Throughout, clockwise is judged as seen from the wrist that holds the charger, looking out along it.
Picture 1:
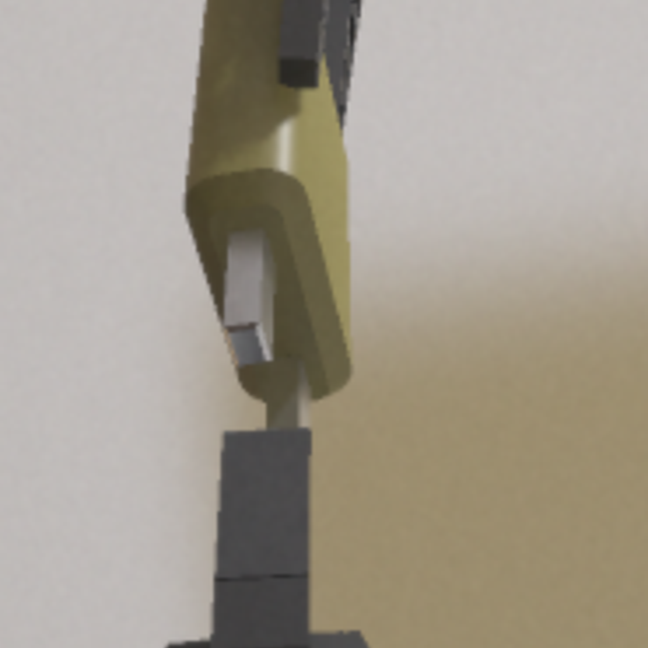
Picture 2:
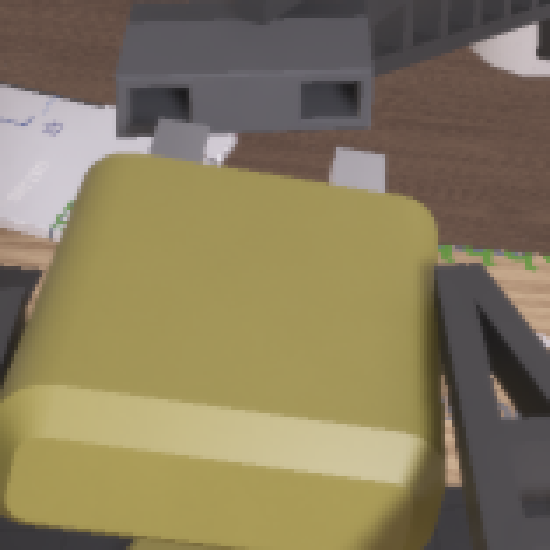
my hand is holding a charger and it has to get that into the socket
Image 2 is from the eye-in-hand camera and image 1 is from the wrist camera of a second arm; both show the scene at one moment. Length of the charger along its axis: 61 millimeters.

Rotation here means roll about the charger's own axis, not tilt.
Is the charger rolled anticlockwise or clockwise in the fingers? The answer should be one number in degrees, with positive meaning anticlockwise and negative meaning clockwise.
-11
